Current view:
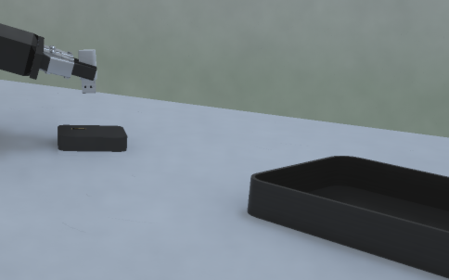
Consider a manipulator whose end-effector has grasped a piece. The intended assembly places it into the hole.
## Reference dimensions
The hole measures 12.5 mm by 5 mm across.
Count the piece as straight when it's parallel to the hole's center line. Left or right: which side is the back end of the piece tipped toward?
Left
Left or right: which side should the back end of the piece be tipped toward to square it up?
Right
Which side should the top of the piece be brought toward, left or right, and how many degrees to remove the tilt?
Right, 5°
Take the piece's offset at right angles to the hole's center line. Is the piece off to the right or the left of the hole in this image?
The right
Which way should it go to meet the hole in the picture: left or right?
Left
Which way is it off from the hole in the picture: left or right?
Right
